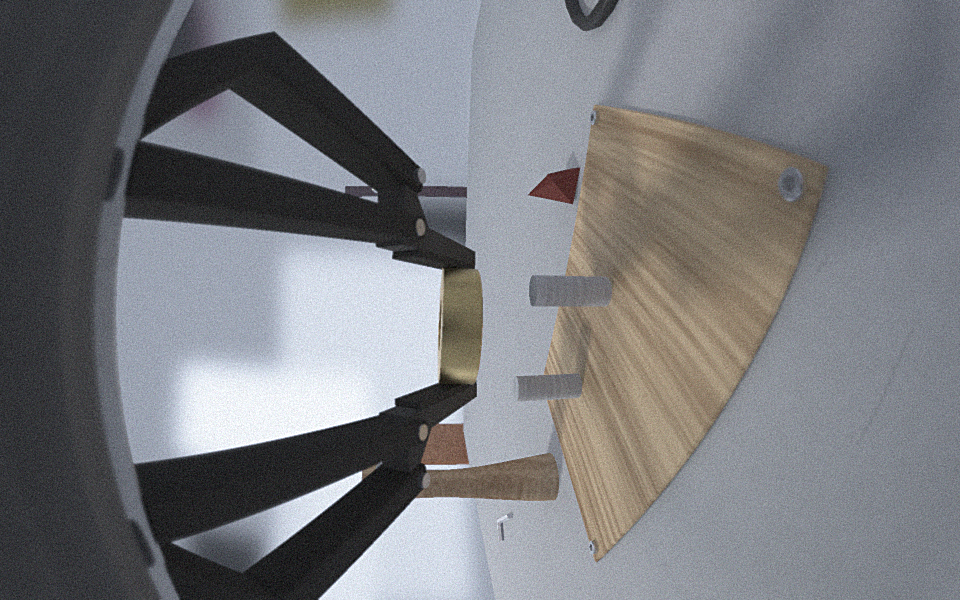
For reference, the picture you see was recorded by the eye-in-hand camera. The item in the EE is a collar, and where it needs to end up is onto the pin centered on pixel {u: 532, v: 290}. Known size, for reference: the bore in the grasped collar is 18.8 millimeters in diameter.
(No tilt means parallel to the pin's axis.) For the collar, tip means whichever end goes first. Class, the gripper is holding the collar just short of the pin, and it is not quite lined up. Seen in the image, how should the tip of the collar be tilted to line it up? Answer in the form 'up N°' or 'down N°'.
up 2.2°
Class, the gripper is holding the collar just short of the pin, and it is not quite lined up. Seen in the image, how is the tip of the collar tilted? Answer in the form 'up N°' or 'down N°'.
down 2.2°
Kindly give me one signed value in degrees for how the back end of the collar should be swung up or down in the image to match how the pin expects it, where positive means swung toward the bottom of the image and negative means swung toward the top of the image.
+2.2°
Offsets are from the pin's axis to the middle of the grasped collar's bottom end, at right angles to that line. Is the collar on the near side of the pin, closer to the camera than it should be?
No
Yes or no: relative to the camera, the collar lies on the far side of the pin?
Yes
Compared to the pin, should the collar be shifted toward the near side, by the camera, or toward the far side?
Toward the near side, 12.3 mm.
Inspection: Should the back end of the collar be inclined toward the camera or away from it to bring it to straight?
The back end should be inclined 1.6° away from the camera.
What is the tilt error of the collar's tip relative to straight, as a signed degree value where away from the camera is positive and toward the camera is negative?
+1.6°
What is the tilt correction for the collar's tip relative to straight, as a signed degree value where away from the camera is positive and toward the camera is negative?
-1.6°
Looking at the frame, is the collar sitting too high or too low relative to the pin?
Too low
